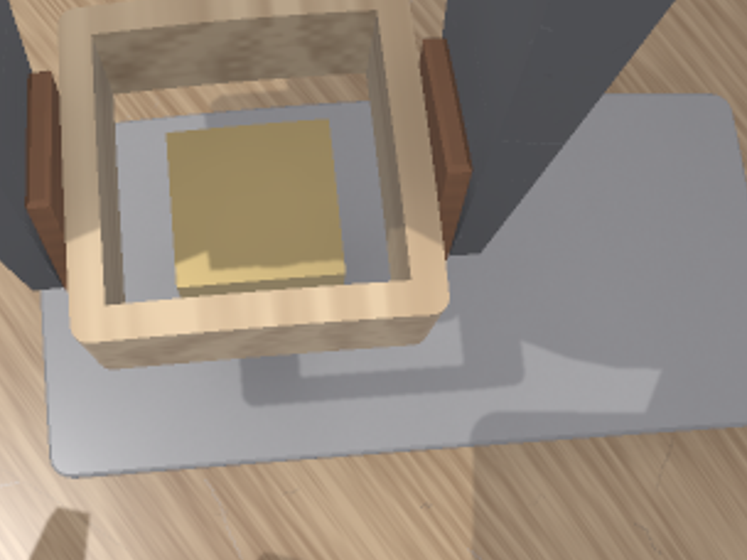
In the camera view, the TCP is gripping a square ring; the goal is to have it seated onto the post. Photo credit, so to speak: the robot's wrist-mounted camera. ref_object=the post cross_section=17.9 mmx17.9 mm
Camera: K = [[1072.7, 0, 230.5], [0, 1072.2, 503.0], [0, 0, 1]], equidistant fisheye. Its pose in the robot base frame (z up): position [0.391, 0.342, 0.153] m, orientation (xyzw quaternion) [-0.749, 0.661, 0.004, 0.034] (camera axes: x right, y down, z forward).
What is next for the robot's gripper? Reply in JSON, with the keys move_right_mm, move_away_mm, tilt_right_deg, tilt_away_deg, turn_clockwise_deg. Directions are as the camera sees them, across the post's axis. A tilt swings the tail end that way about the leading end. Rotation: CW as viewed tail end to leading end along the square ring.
{"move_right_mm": 0.4, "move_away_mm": 0.2, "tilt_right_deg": 0, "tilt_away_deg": 0, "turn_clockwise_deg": 0}
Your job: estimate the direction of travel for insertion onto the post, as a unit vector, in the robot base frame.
[0.00, 0.00, -1.00]
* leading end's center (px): (250, 199)
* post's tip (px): (254, 200)
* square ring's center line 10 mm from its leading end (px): (247, 166)
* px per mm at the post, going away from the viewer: 8.7
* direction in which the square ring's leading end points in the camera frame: [0.05, 0.05, 1.00]
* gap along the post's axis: 1.4 mm
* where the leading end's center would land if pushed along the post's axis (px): (250, 203)
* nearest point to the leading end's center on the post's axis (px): (253, 196)
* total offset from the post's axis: 0.5 mm
